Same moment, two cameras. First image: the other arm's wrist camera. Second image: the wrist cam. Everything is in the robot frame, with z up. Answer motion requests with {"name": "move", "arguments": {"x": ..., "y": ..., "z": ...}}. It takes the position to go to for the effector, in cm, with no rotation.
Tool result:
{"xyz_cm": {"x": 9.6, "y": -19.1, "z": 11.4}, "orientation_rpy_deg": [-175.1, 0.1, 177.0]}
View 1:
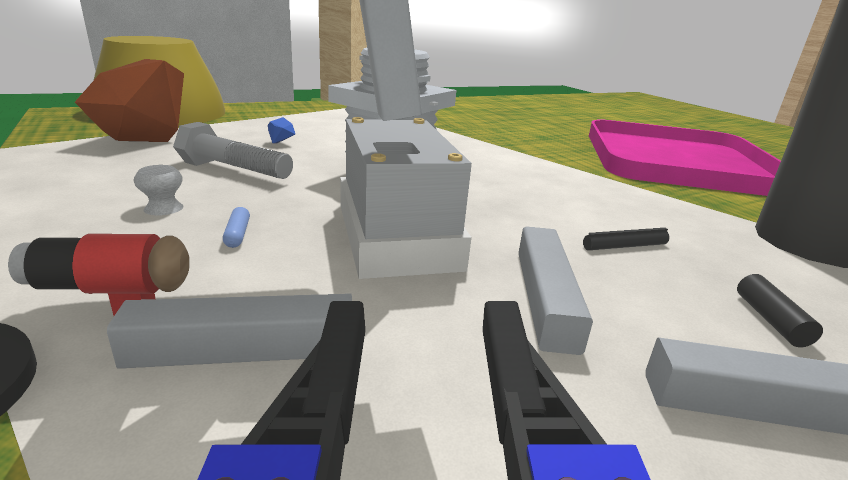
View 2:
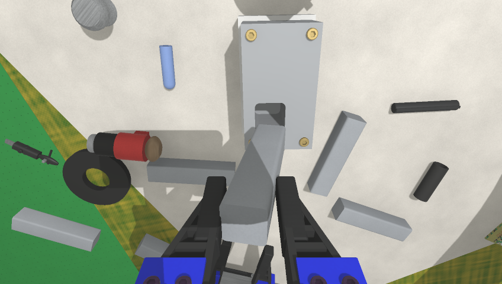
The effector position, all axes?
{"x": 9.6, "y": -19.1, "z": 11.4}
